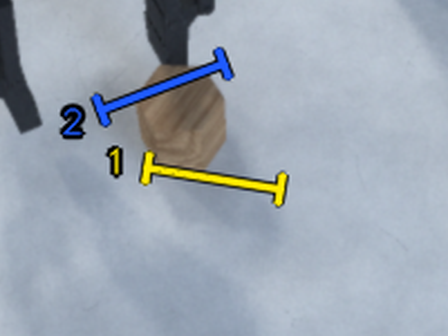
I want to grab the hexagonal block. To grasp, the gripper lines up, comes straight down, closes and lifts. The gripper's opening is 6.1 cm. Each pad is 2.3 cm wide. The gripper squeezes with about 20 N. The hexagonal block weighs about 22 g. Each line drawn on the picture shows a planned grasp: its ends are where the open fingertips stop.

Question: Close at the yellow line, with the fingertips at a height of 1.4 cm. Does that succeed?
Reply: No.
